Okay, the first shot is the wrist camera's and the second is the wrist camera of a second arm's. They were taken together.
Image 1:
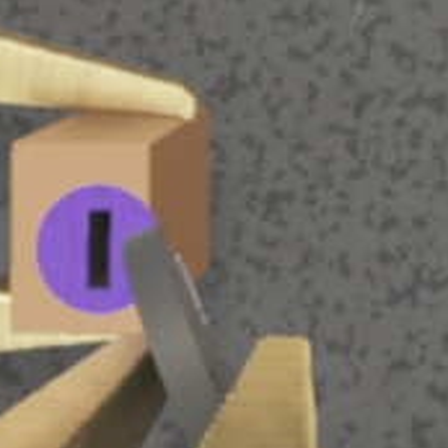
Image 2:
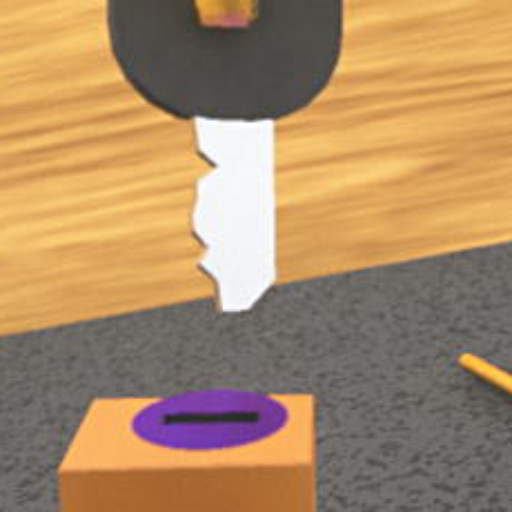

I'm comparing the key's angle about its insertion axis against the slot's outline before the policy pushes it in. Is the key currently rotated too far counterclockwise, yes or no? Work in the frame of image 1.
Yes.
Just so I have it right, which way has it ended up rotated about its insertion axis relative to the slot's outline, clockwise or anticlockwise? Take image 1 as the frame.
Anticlockwise
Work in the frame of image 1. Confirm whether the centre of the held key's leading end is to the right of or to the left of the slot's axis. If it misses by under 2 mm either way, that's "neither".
Right
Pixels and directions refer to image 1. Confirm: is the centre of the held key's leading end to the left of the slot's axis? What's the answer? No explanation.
No
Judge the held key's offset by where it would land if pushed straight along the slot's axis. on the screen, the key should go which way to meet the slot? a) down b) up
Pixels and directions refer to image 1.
b
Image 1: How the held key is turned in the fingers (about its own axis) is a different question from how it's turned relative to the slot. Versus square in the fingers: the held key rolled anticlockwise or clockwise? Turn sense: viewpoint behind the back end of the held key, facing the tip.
Anticlockwise
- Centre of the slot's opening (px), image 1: (99, 249)
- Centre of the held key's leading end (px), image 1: (178, 278)
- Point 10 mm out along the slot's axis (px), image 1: (70, 272)
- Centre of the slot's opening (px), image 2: (210, 418)
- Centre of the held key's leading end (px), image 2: (231, 310)
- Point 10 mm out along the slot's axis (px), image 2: (207, 314)
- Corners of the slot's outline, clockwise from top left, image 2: (164, 414), (259, 412), (258, 422), (160, 425)
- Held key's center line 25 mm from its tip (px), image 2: (229, 65)
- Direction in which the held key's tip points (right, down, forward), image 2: [0.02, 1.00, -0.09]
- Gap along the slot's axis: 7.1 mm
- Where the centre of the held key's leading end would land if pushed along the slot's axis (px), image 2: (233, 377)
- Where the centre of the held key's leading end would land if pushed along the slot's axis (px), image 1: (193, 261)
